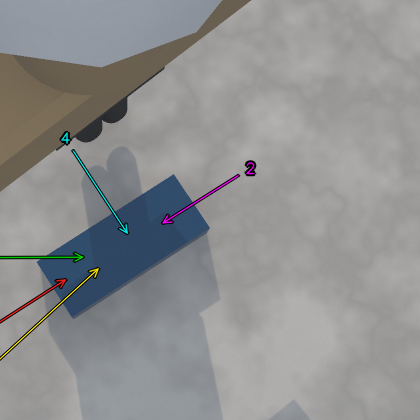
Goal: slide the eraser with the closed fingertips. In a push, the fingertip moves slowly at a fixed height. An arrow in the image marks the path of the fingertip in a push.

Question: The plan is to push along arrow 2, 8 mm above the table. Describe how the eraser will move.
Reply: It slides along with almost no turn.
